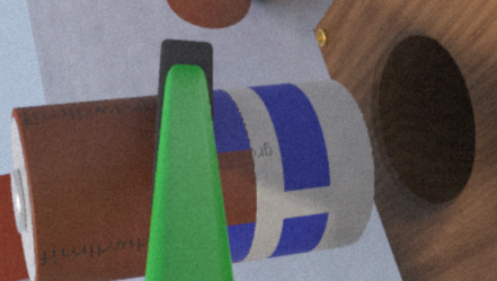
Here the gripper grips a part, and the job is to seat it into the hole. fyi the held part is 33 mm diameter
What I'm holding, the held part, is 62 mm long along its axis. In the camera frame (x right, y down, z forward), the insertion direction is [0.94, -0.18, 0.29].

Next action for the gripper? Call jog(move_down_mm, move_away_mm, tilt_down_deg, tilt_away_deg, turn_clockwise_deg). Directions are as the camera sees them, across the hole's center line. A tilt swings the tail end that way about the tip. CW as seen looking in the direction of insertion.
jog(-5.0, -5.4, 4, -1, 0)

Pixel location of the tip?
[335, 163]

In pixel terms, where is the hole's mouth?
[418, 121]

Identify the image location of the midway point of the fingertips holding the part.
[176, 148]

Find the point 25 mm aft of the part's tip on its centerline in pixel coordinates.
[214, 177]

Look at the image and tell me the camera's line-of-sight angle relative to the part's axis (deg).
65

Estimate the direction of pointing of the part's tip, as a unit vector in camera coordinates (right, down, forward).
[0.96, -0.11, 0.27]

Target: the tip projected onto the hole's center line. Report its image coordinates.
[342, 135]

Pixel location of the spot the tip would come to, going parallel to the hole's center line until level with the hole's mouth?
[408, 148]

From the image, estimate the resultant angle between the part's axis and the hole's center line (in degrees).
4
